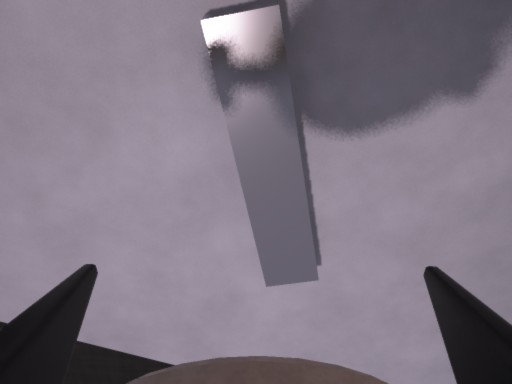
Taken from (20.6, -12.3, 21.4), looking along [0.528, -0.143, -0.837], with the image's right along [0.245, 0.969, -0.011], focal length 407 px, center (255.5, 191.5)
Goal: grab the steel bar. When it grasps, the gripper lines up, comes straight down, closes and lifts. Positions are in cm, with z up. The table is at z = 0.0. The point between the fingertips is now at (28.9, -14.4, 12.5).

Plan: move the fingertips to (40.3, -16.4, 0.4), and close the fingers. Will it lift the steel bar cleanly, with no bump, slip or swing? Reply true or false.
false

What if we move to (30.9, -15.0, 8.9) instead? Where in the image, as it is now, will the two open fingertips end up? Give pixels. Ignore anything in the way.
(136, 243) and (381, 245)
